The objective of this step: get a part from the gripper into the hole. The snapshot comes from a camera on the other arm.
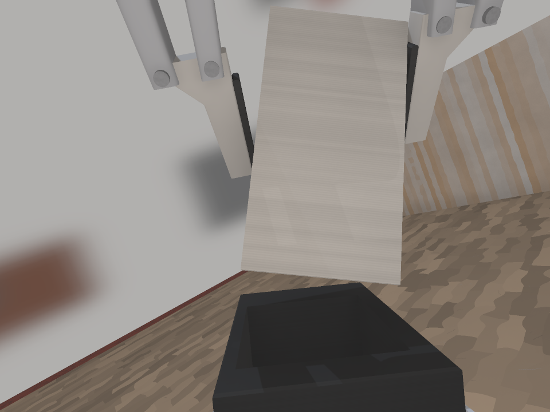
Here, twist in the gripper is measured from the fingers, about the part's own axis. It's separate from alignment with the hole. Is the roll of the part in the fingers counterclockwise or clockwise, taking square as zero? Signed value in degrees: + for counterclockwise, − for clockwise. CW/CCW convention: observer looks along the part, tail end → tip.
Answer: +3

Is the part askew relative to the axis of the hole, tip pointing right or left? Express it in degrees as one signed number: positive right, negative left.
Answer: -10

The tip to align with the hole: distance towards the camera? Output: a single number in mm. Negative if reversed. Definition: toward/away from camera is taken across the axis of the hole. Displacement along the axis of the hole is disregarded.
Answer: +2.7

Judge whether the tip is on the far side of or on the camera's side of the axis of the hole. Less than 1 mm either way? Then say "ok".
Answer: Far side

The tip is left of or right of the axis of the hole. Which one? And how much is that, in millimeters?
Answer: 1.0 mm right

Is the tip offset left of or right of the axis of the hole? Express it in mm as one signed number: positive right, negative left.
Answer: +1.0

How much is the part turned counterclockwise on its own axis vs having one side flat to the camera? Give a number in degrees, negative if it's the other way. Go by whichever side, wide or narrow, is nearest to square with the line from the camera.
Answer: +9

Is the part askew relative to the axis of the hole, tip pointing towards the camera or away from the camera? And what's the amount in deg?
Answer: 11° towards

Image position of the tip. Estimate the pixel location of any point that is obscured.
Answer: (308, 272)

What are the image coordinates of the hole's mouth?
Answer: (310, 323)

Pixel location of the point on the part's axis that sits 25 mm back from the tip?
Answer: (314, 204)

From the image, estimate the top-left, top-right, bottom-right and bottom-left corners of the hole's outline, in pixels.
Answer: (246, 306), (357, 295), (410, 350), (235, 369)

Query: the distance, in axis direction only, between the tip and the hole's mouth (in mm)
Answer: 17.4

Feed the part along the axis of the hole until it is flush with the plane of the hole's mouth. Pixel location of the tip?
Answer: (313, 320)

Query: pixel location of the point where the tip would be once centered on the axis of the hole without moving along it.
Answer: (306, 274)

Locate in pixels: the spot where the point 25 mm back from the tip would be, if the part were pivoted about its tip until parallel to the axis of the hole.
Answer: (302, 204)
